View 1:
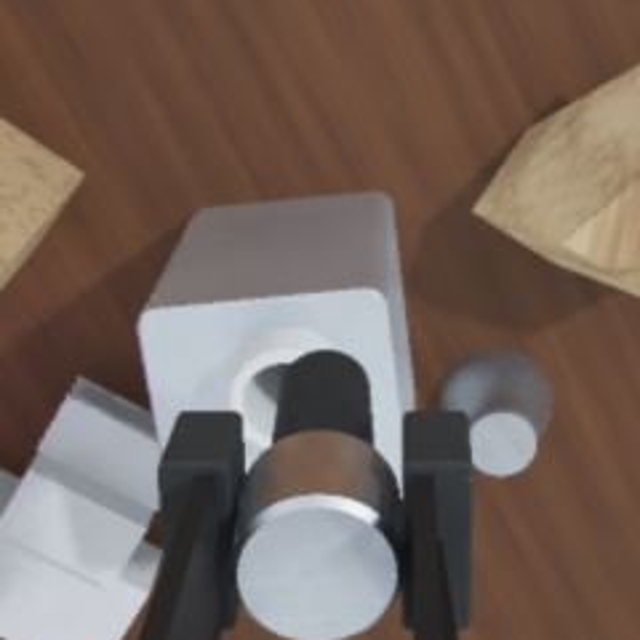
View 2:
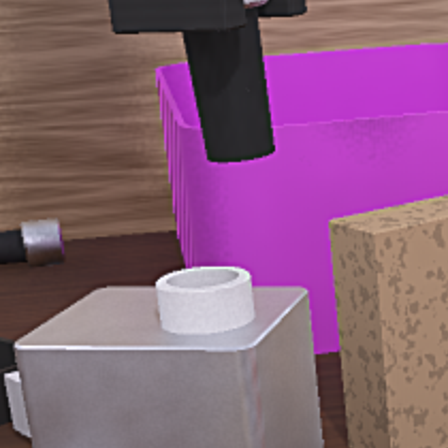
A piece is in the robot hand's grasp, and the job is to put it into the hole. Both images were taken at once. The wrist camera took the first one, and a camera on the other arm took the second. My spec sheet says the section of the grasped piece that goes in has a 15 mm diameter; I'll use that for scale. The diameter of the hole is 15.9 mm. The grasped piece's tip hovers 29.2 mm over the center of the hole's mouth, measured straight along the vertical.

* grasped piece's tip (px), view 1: [325, 389]
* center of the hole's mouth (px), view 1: [286, 402]
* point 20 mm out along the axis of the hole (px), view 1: [274, 459]
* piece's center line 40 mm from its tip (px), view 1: [318, 547]
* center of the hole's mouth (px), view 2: [202, 278]
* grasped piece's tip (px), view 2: [241, 154]
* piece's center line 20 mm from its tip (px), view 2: [224, 54]
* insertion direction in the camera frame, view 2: [0.05, 0.93, 0.36]
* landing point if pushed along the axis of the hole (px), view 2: [257, 292]
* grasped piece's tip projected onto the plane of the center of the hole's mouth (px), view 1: [336, 313]
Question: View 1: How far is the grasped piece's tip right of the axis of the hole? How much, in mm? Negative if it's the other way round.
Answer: 6.0
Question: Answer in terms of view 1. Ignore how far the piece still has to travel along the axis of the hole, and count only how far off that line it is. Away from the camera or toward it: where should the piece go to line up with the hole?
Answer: Away from it
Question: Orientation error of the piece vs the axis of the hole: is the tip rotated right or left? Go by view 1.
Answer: left
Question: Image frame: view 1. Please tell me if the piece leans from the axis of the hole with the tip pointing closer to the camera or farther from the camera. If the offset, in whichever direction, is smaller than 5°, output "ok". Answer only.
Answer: ok
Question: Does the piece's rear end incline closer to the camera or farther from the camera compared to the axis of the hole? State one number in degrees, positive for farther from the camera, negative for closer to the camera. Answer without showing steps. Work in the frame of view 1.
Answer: 1
